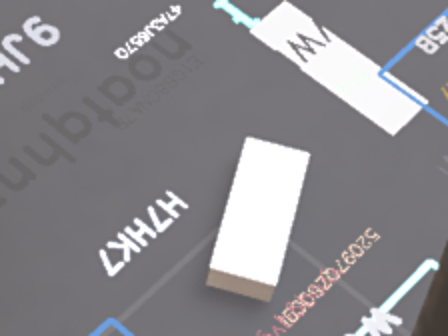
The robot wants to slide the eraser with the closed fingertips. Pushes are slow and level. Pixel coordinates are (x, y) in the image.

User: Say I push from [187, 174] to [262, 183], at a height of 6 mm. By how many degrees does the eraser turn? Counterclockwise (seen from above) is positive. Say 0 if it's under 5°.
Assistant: -25
